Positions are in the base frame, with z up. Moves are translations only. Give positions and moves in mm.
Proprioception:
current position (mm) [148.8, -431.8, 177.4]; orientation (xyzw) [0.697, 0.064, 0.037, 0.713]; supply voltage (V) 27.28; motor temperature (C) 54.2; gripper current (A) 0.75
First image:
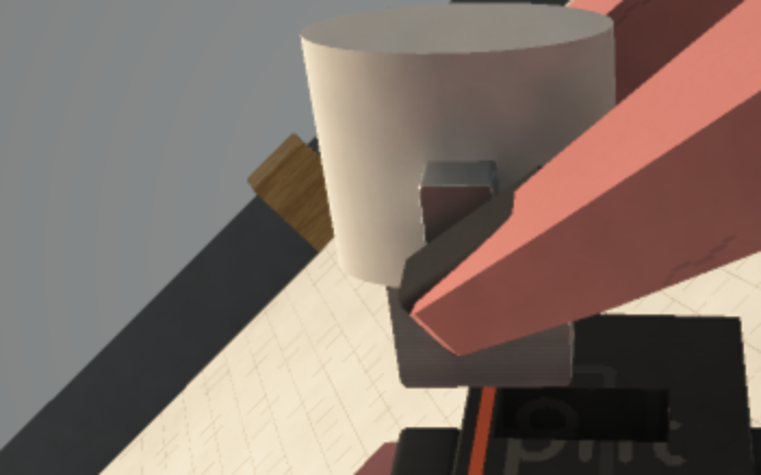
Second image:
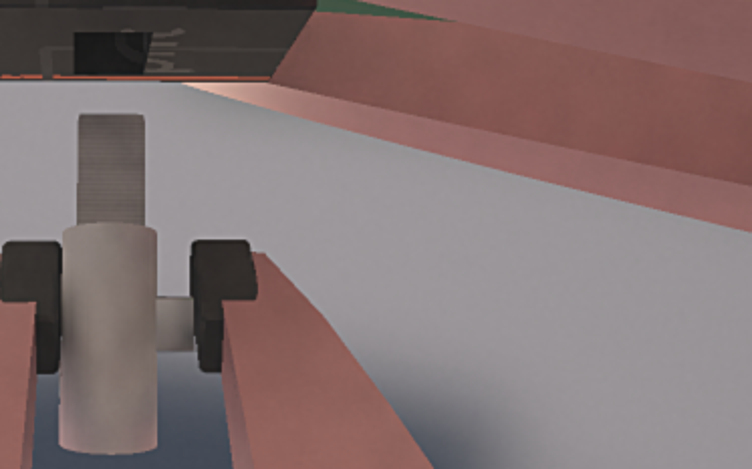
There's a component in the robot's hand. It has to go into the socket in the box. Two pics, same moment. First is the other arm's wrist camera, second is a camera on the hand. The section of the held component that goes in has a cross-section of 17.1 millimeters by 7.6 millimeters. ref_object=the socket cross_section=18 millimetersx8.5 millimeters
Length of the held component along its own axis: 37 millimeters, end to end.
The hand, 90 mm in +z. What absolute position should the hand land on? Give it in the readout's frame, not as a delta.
[148.8, -431.8, 267.4]

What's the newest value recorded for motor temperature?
54.2 C
